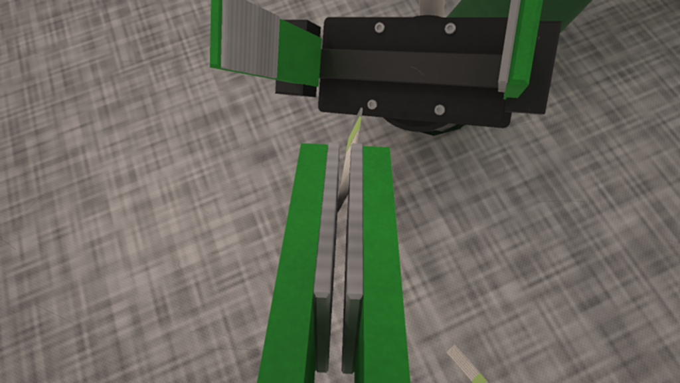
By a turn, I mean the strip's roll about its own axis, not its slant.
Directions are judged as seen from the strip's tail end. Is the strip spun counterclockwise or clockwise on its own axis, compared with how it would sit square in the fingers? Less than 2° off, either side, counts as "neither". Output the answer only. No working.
clockwise
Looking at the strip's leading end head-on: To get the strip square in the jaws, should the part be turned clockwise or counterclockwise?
clockwise
